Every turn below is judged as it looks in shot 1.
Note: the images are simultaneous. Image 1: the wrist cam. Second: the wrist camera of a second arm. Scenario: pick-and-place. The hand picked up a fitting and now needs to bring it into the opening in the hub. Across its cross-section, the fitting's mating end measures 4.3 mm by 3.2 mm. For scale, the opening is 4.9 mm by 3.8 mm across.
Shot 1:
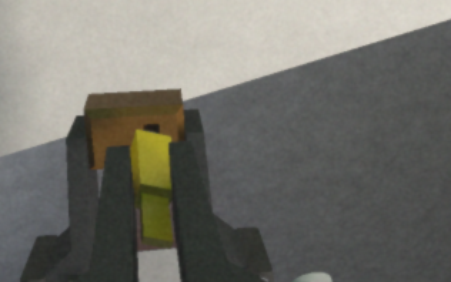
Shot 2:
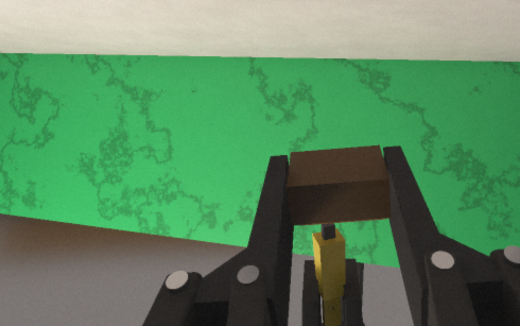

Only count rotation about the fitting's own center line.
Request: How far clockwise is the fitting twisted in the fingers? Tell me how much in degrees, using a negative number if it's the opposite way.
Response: +19
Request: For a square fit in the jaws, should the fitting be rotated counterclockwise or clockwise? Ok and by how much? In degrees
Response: Counterclockwise, 19 degrees
